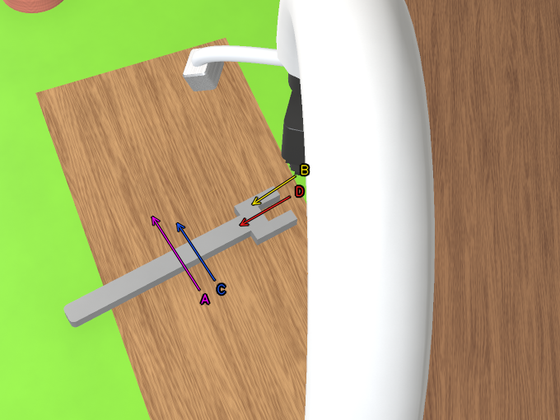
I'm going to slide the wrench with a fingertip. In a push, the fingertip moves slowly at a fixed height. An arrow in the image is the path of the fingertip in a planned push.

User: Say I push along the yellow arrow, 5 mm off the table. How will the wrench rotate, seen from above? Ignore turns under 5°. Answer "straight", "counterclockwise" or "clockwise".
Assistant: straight
